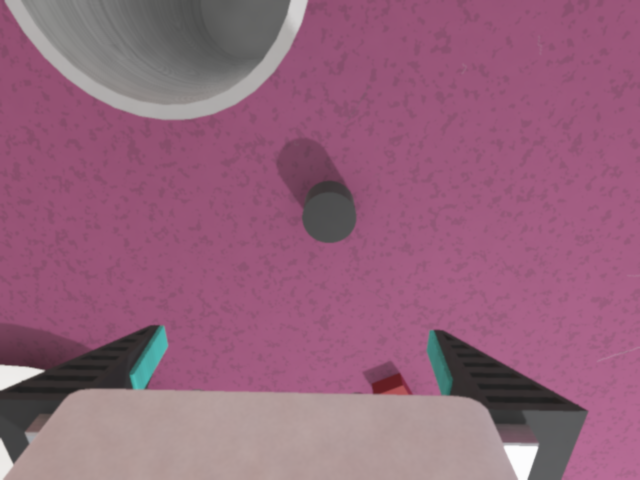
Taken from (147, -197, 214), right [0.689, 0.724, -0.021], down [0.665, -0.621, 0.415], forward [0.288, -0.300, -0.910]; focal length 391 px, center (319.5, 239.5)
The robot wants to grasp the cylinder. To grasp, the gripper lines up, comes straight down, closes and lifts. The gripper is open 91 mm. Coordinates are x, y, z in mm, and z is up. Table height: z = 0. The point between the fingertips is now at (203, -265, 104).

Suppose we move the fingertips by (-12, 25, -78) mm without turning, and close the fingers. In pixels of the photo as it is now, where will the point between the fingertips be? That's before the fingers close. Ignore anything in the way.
(325, 196)

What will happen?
The fingers miss it, and close on air.

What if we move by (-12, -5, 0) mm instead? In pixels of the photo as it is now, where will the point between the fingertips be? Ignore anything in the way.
(259, 324)

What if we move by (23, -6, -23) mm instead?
(327, 342)
